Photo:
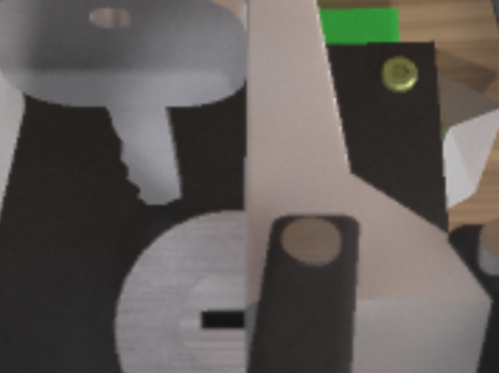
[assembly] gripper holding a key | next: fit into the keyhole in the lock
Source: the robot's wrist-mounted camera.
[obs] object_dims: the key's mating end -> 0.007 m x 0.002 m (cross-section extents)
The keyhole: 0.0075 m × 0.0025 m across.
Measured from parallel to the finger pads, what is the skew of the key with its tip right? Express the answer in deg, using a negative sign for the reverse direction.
0.0
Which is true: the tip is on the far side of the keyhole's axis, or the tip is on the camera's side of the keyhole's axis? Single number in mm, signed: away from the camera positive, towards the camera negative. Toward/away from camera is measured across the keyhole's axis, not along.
+18.8
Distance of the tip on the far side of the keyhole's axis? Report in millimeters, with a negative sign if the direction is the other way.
+18.8
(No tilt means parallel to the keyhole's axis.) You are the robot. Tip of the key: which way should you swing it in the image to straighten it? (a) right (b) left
a
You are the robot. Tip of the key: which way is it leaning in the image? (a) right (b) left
b
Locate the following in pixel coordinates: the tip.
(156, 197)
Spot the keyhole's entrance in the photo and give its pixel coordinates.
(229, 319)
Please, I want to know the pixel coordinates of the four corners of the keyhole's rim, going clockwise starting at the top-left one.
(200, 310), (258, 309), (258, 329), (200, 329)
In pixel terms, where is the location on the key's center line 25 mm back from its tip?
(139, 124)
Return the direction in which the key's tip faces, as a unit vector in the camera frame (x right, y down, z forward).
[0.00, 0.42, 0.91]
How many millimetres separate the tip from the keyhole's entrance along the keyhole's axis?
Unclear from nearly end-on: roughly 0 to 8 mm. A look from the side would help.
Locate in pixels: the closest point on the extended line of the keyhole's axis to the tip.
(228, 316)
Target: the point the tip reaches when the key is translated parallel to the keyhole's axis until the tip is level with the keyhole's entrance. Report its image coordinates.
(158, 202)
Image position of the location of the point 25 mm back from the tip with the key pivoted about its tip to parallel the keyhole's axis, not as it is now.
(129, 124)
